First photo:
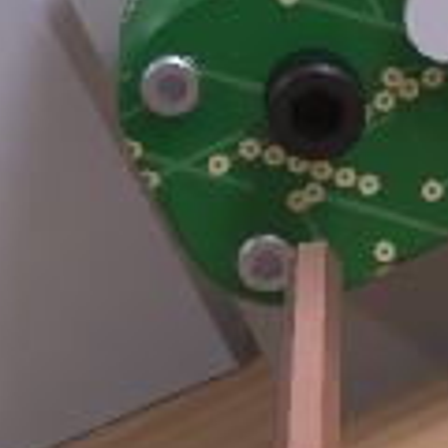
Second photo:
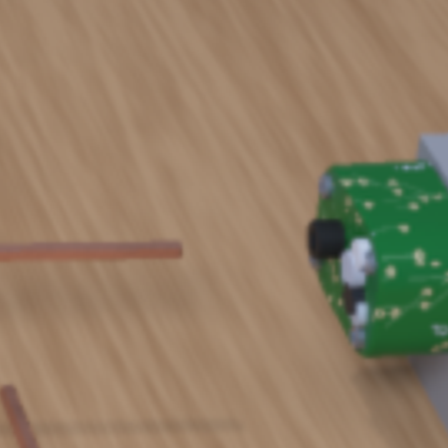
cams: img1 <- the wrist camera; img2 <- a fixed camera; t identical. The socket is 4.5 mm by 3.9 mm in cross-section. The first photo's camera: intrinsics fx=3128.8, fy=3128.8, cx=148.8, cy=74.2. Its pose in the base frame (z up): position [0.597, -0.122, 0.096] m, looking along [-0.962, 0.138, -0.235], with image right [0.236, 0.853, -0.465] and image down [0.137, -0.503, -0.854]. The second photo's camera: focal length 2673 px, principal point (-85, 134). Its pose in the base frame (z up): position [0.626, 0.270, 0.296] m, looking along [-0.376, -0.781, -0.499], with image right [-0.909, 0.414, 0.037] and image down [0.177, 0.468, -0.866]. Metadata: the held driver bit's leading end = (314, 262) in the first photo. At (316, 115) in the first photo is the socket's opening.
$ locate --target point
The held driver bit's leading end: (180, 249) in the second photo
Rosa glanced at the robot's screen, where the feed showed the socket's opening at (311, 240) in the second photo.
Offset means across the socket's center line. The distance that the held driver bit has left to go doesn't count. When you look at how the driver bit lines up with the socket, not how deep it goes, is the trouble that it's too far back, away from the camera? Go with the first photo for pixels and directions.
Yes
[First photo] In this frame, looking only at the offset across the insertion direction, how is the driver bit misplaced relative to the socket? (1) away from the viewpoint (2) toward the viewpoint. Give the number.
1
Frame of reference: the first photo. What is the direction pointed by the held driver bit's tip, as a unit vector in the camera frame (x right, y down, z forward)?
[0.06, -0.30, 0.95]
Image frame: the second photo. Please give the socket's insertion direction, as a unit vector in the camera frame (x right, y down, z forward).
[0.99, -0.05, 0.15]
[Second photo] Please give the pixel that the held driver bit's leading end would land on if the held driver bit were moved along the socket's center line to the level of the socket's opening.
(306, 243)
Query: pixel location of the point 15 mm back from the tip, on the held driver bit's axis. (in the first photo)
(311, 345)
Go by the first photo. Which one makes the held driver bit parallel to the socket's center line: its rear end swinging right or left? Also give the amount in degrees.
4° right
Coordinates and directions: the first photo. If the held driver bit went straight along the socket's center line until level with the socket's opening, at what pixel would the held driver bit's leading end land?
(298, 158)
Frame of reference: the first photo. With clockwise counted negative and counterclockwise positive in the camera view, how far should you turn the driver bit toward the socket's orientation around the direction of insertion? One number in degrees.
+22°
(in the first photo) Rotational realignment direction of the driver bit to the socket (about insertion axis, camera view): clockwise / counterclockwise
counterclockwise
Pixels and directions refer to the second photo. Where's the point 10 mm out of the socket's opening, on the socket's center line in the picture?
(260, 243)
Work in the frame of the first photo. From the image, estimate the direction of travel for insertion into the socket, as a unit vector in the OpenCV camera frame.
[0.00, -0.27, 0.96]
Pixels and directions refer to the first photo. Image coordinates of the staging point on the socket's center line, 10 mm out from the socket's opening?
(323, 153)
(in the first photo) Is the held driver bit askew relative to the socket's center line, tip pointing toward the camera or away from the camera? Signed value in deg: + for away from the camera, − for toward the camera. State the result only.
-1
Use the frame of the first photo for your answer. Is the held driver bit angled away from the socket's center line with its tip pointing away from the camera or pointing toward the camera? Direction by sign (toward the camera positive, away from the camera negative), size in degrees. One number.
1
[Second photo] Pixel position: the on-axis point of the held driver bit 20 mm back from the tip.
(75, 251)
